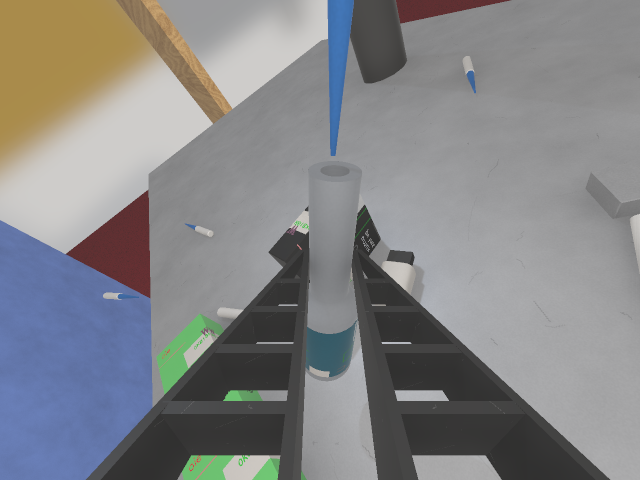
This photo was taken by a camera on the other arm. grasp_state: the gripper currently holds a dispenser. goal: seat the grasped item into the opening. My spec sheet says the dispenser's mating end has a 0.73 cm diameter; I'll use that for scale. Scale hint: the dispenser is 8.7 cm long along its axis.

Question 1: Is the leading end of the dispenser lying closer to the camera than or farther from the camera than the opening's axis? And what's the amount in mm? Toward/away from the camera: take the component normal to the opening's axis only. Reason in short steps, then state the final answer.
Leading end at (332, 155), opening at (335, 170)
Gap along the axis ≈ 2.7 mm
Pushed straight in, it lands at (332, 164)
Its miss has a component of 5.8 px farther from the camera
Scale that way ≈ 1.36 px/mm
Offset = 5.8 / 1.36 = 4.3 mm
Final answer: 4.3 mm farther
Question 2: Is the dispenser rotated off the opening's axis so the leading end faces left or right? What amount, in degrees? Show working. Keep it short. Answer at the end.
Leading end at (332, 155)
20 mm back along its center line: (337, 68)
If it were straight, that would be at (336, 68)
The difference has a component of 0.6 px right
At about 4.32 px/mm, that's 0.6 / 4.32 = 0.1 mm
Its tail end leans asin(0.1 / 20) = 0° that way
Final answer: 0°
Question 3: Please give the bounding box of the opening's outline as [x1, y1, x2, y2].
[320, 165, 349, 176]
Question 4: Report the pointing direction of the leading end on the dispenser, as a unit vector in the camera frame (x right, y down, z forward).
[-0.02, 0.81, 0.59]
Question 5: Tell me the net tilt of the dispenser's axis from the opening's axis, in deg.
2
